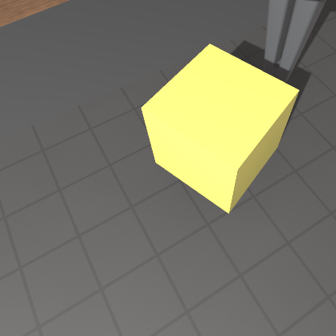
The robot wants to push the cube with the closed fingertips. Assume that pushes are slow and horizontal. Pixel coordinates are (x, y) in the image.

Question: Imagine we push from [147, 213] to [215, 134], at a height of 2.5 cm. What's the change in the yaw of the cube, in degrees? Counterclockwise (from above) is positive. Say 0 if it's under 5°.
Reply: 0
